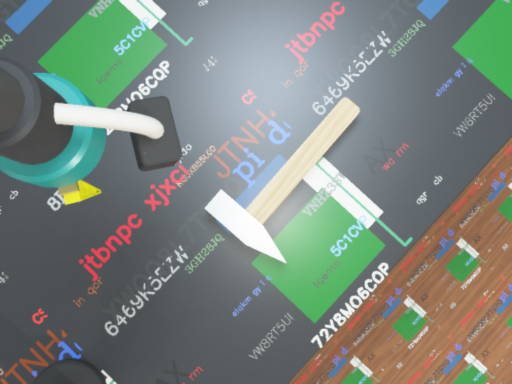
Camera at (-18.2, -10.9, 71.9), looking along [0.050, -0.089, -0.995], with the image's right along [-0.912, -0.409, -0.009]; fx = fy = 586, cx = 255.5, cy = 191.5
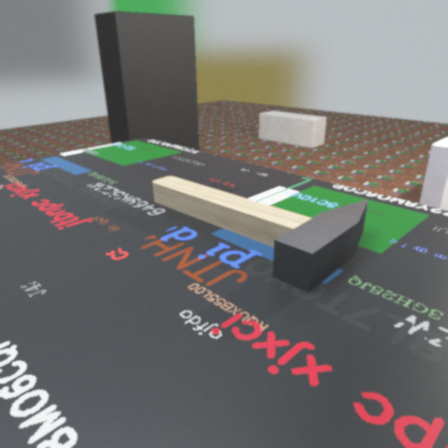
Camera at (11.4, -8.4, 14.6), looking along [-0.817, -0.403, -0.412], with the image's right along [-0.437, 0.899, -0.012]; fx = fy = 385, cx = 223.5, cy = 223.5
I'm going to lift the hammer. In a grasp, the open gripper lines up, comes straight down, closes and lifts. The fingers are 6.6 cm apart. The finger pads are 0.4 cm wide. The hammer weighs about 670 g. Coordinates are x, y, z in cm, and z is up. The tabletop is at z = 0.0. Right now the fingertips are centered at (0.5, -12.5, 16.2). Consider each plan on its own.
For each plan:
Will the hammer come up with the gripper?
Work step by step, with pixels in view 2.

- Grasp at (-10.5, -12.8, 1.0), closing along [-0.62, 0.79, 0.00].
Open fingertips: (264, 283) and (357, 270)
Their height above the table: 1.0 cm
Way in: clear.
The fingers overlap it by 2.0 cm from their tips.
They meet a corner or a slope.
That's too steep for friction to hold.
Answer: No

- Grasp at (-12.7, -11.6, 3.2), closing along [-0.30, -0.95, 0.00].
Open fingertips: (299, 222) and (390, 251)
Their height above the table: 3.2 cm
Way in: clear.
Between the pads: nothing. They close 0.3 cm short of it.
Answer: No
